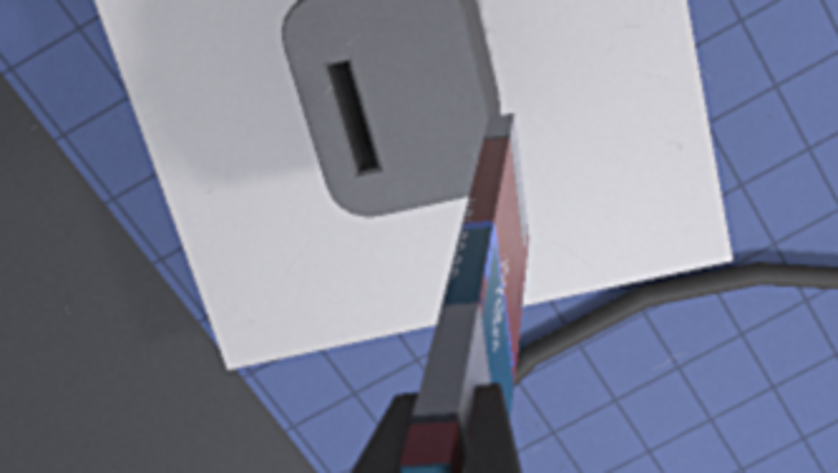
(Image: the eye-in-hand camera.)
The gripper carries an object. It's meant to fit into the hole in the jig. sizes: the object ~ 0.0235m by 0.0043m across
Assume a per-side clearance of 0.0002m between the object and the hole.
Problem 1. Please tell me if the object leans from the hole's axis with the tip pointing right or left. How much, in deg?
Right, 4 deg
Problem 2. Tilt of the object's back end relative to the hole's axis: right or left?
Left
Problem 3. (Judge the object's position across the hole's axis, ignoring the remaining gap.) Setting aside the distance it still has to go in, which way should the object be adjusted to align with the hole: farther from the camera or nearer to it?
Farther
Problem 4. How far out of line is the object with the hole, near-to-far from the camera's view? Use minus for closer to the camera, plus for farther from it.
-8.6 mm
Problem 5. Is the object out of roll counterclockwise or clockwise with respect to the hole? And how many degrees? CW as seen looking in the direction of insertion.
Clockwise, 6 deg
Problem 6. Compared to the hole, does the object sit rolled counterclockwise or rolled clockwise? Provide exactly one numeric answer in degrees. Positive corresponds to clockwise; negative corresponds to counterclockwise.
6
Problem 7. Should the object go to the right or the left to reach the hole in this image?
The left
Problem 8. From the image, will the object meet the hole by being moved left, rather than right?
Yes
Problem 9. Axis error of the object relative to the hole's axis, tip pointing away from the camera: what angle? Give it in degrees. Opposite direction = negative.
-1
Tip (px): [509, 178]
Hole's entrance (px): [352, 118]
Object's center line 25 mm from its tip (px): [498, 246]
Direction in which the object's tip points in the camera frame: [0.01, -0.30, 0.95]
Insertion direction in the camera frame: [-0.06, -0.30, 0.95]
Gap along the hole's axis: 36.6 mm
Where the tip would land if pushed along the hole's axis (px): [509, 108]
